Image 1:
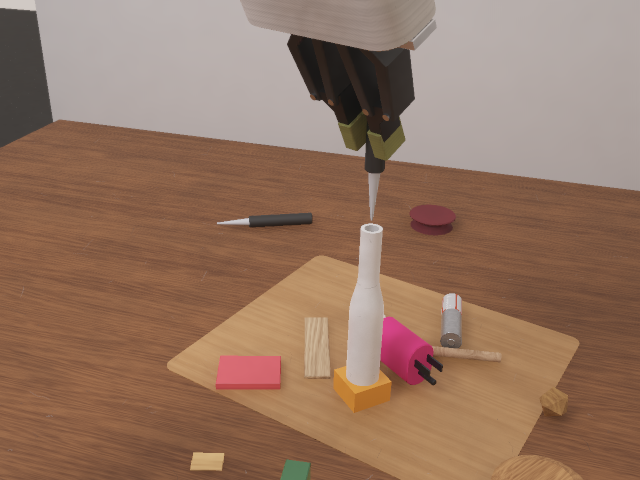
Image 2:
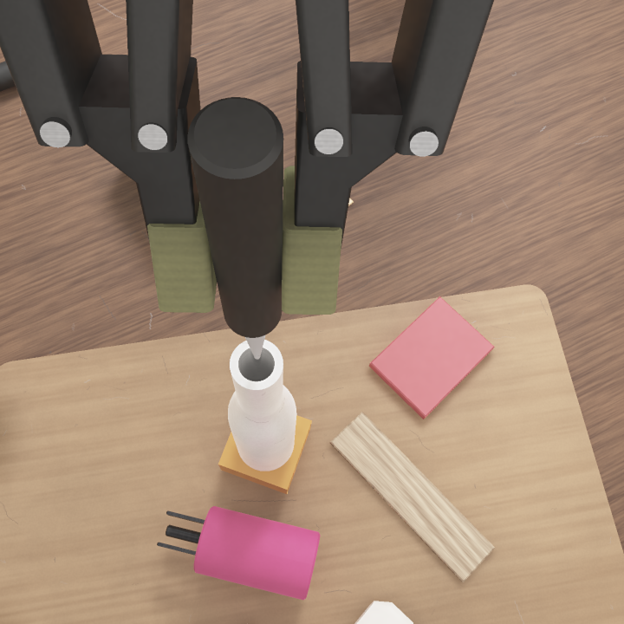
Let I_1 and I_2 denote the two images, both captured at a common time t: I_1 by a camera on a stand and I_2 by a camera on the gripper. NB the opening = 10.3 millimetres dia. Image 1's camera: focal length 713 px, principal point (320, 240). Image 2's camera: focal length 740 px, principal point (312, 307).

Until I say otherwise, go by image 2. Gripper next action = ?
It's lined up and straight, so slide it straight in.
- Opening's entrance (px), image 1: (371, 228)
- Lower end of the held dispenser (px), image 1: (371, 219)
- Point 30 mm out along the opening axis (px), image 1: (374, 187)
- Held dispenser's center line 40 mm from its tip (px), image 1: (374, 164)
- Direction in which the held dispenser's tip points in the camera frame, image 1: [-0.02, 0.89, 0.45]
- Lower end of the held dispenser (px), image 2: (257, 356)
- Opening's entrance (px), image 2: (256, 363)
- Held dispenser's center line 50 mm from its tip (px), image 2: (250, 288)
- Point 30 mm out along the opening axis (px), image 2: (252, 330)
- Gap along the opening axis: 6.4 mm
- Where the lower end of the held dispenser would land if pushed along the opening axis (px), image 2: (258, 362)
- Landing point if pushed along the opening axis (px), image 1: (371, 228)

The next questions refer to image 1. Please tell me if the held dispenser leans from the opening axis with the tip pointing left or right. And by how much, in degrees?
0°

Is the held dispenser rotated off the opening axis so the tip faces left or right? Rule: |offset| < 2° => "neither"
neither
